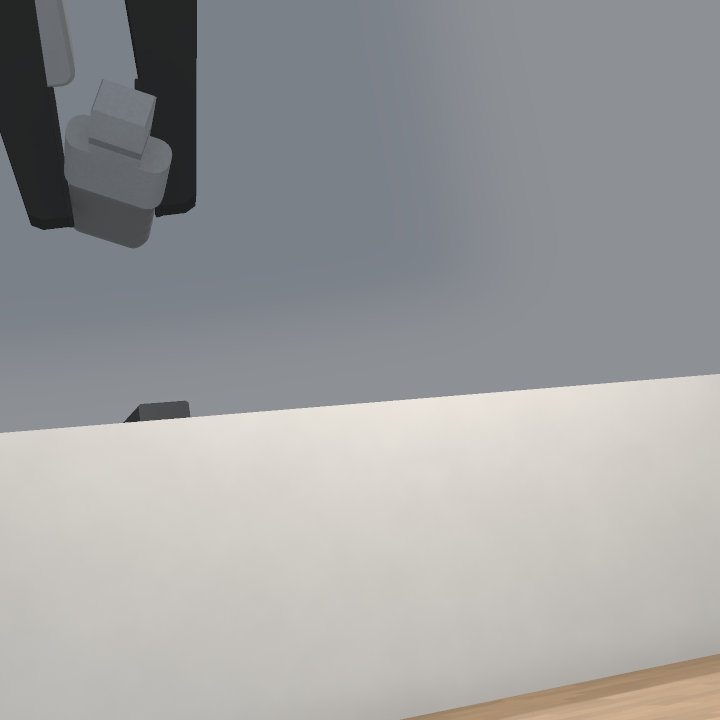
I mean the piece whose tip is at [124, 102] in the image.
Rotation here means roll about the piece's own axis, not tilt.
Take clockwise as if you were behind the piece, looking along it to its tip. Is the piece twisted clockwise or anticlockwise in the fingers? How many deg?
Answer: anticlockwise, 25 degrees

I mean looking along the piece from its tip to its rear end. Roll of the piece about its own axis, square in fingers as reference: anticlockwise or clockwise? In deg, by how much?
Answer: clockwise, 25 degrees

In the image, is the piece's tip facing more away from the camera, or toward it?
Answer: toward

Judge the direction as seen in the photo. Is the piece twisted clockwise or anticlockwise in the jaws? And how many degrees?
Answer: clockwise, 25 degrees
